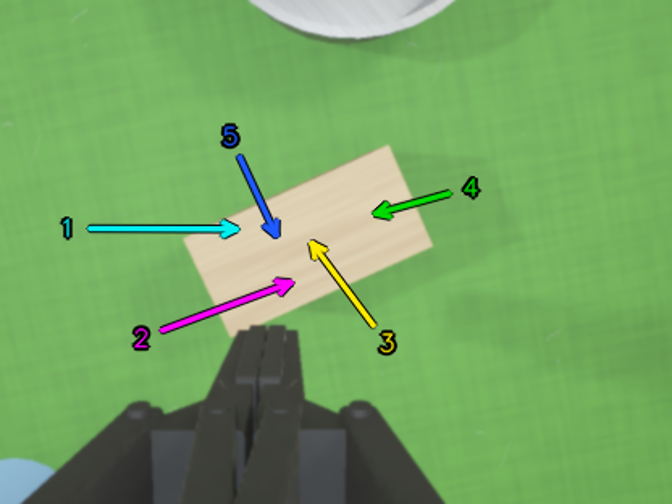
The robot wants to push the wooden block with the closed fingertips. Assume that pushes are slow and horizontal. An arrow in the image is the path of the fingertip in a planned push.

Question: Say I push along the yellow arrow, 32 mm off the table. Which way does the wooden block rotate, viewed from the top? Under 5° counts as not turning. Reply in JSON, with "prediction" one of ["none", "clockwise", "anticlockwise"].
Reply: {"prediction": "none"}
